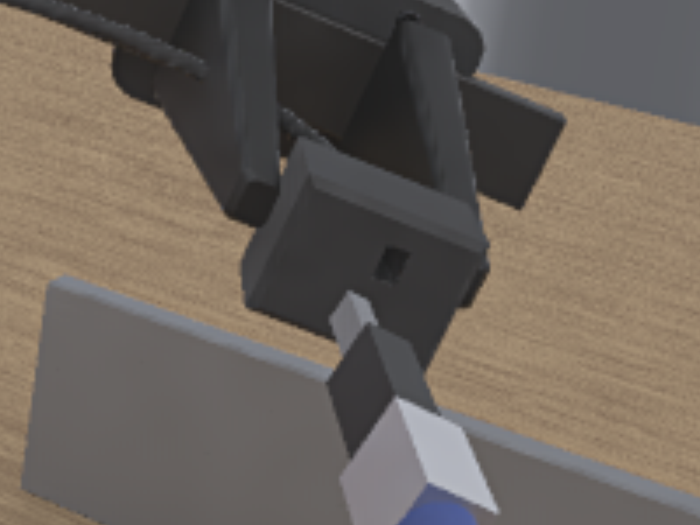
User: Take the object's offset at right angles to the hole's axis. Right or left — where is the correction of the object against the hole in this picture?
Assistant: Right
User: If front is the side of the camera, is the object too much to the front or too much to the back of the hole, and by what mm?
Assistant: Too much to the front, 5.6 mm.
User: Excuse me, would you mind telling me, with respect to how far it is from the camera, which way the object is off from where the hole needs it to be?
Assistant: Too near the camera
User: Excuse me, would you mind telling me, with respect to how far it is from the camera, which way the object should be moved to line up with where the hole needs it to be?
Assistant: Farther from the camera
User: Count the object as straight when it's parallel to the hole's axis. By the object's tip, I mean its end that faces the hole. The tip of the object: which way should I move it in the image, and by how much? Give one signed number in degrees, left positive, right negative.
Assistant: -2.1°
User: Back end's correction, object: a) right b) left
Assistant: b
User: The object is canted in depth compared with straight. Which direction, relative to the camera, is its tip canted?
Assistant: Toward the camera
